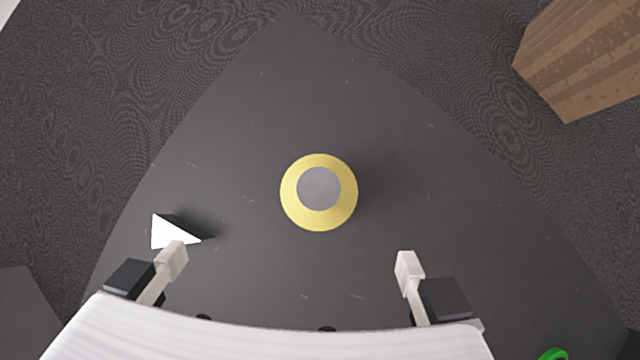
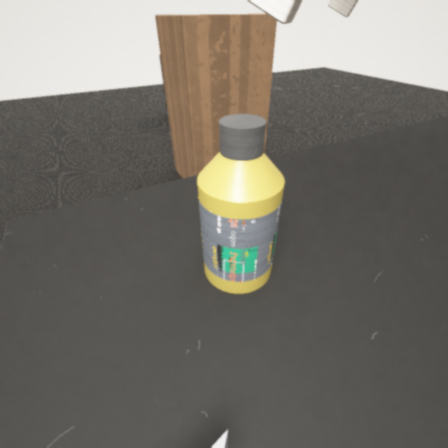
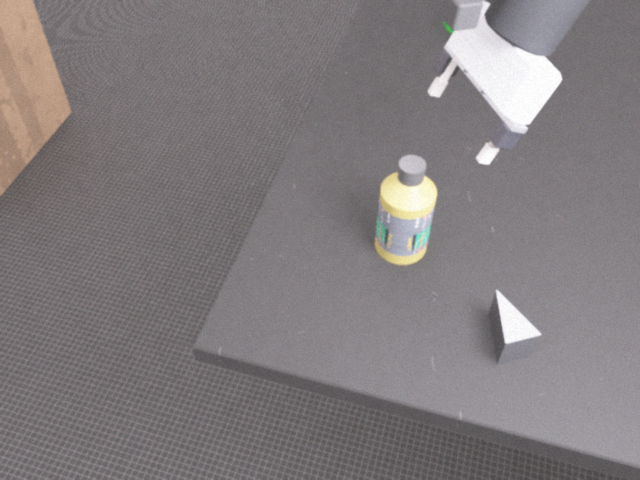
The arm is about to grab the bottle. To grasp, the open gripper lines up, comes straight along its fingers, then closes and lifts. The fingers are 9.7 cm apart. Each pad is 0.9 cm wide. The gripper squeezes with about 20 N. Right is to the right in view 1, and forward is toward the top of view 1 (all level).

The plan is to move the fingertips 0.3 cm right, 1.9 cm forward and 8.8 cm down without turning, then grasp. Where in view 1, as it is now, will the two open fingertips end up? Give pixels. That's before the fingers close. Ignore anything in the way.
[243, 209] and [369, 213]

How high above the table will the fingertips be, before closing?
9.0 cm

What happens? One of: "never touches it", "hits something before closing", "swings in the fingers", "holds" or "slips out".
slips out
